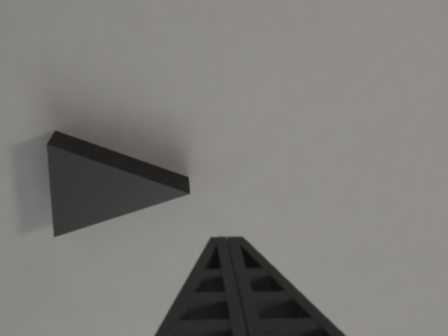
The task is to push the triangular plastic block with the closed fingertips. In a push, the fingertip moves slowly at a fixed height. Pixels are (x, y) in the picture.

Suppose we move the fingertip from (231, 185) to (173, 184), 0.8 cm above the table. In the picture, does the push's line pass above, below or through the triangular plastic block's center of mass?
Through it

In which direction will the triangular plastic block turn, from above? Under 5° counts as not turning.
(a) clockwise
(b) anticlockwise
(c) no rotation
c
